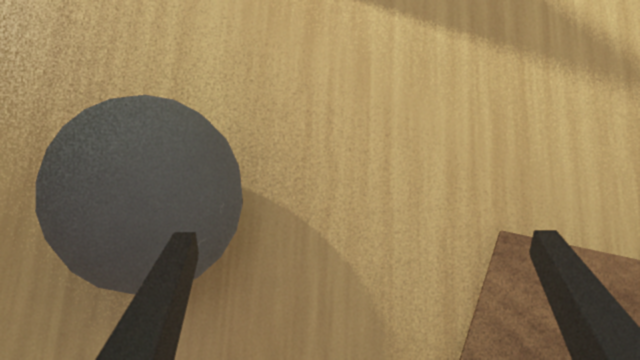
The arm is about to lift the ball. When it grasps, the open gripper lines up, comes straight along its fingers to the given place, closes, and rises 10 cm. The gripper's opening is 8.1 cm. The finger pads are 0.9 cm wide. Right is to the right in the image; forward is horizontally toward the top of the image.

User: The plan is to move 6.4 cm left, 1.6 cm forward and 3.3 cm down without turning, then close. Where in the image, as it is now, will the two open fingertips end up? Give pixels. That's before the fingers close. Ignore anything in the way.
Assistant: [10, 215] and [279, 213]

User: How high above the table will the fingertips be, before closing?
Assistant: 3.4 cm

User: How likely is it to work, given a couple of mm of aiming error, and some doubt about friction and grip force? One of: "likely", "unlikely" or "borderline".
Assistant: likely

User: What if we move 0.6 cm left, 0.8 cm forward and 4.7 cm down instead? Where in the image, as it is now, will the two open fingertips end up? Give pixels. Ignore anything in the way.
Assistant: [208, 248] and [462, 247]
